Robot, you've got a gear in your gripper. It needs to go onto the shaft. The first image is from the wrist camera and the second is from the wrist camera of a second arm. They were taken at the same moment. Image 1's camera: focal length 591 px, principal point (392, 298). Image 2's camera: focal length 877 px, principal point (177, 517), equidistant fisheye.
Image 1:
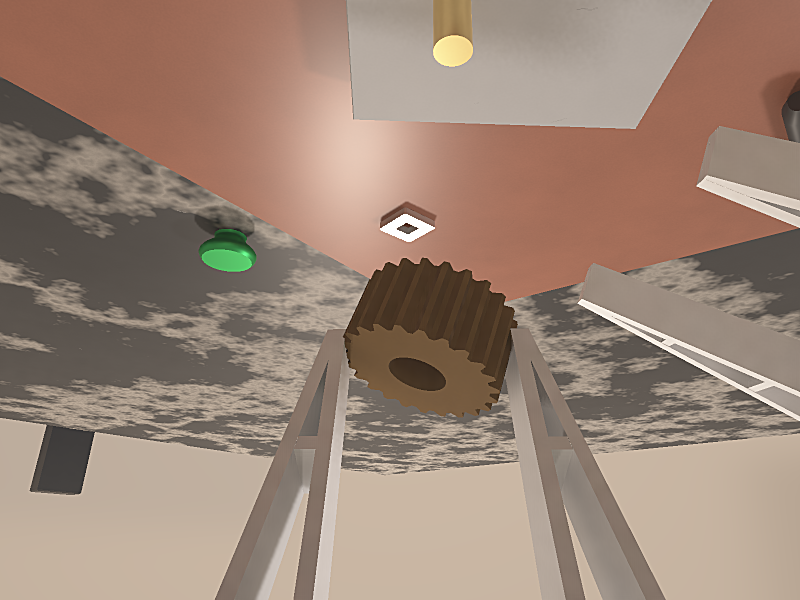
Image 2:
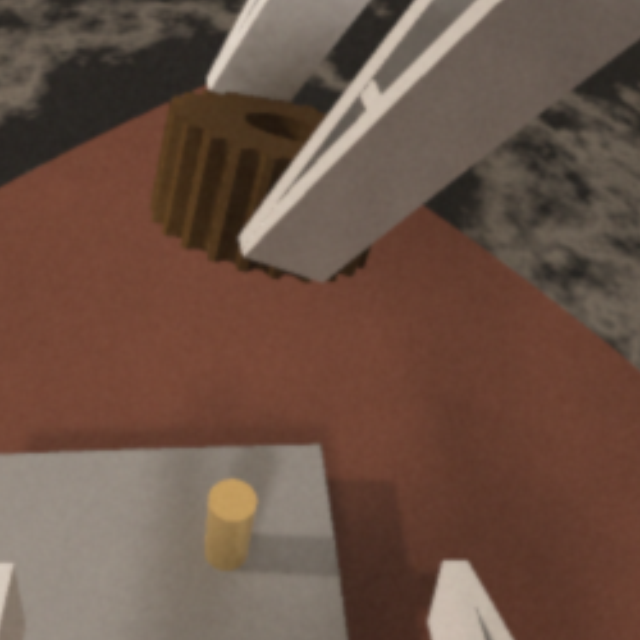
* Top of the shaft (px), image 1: (453, 51)
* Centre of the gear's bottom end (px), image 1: (440, 310)
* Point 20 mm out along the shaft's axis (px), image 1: (454, 112)
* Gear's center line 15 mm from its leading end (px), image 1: (418, 369)
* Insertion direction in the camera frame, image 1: [0.03, -0.92, 0.40]
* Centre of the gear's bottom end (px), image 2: (259, 228)
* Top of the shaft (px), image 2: (232, 500)
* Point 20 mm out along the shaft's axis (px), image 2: (239, 447)
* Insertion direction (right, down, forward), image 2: [-0.01, 0.48, 0.88]
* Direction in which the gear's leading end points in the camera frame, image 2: [-0.18, 0.72, 0.66]
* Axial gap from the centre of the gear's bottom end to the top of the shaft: 73.1 mm
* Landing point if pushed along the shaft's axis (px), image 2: (230, 484)
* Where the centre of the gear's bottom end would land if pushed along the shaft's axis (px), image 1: (438, 51)

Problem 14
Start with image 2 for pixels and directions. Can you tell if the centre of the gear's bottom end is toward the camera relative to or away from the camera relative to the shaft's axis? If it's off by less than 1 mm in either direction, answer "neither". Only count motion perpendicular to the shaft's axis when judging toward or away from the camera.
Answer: Away

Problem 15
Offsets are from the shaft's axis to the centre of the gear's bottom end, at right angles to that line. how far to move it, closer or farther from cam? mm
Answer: closer, 3.7 mm

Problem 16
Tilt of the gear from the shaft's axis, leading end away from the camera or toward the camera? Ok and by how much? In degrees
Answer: Toward, 20 degrees

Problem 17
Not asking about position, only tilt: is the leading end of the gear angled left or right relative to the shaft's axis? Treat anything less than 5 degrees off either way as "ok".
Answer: Left

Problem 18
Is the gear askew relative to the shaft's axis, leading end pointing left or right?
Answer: Left
